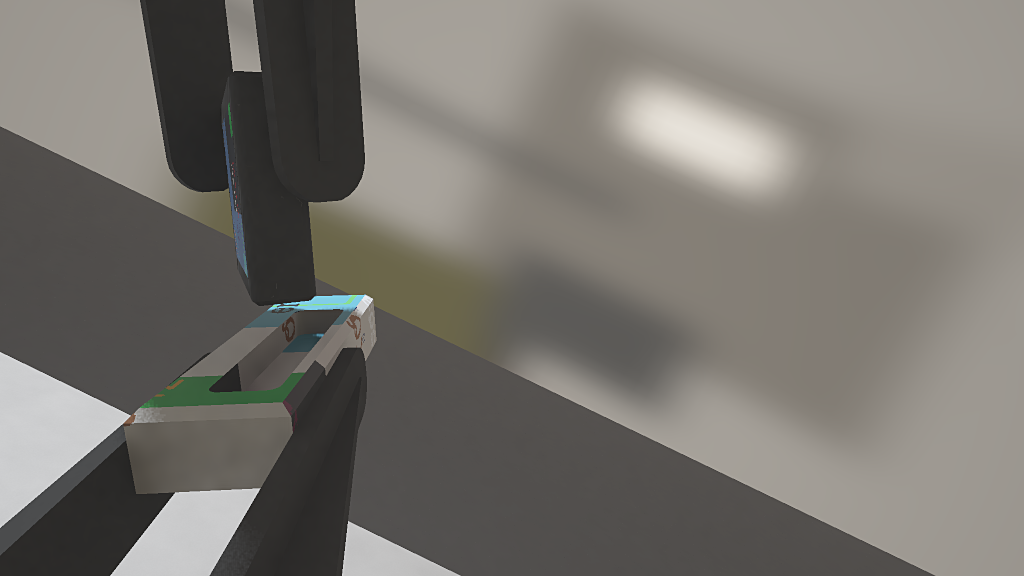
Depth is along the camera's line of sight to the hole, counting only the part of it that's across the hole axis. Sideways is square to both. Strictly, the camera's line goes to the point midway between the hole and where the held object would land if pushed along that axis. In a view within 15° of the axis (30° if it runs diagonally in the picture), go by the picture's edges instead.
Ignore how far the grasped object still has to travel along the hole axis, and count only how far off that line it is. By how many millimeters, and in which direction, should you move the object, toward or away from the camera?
8 mm toward the camera

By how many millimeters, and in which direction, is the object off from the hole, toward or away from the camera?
8 mm away from the camera

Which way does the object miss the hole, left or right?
left

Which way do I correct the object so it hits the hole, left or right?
right

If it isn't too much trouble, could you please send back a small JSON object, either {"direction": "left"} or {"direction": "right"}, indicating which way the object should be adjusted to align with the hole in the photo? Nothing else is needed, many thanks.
{"direction": "right"}

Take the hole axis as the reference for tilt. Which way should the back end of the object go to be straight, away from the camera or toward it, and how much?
Toward the camera, 3 degrees.

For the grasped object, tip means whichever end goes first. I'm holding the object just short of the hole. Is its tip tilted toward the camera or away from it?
Toward the camera.

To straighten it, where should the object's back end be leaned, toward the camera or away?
It should be leaned toward the camera.
